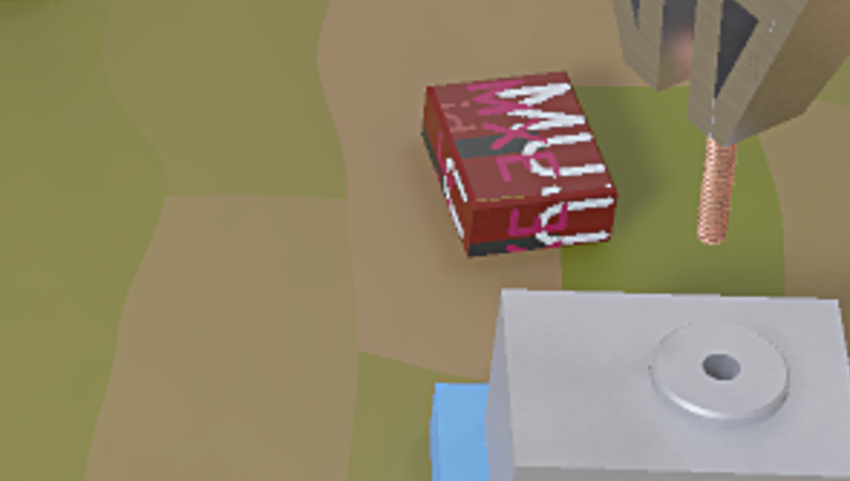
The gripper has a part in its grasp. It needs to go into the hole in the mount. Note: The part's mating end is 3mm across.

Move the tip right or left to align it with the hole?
right

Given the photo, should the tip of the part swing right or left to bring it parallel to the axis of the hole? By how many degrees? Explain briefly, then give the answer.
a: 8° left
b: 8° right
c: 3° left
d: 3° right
Tip at (711, 235)
10 mm back along its center line: (720, 157)
If it were straight, that would be at (725, 161)
The difference has a component of 5.2 px left
At about 10.47 px/mm, that's 5.2 / 10.47 = 0.5 mm
Its back end leans asin(0.5 / 10) = 3° that way, so its tip points right
=> c

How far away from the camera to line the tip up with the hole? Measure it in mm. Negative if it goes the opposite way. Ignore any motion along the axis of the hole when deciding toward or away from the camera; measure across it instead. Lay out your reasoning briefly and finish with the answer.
Tip at (711, 235), hole at (721, 367)
Gap along the axis ≈ 11.6 mm
Pushed straight in, it lands at (696, 317)
Its miss has a component of 43.9 px farther from the camera
Scale that way ≈ 6.89 px/mm
Offset = 43.9 / 6.89 = 6.4 mm
=> -6.4

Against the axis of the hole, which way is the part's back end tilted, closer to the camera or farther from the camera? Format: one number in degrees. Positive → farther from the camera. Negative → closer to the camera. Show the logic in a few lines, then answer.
If it were straight, the part would be seen about 47° from end-on
It's seen about 51° from end-on
Its back end leans 51 - 47 = 4° farther from the camera, so its tip points closer to the camera
=> +4
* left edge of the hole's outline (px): (702, 363)
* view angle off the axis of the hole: 45°
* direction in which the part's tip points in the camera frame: [0.06, 0.76, 0.65]
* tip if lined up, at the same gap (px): (737, 284)
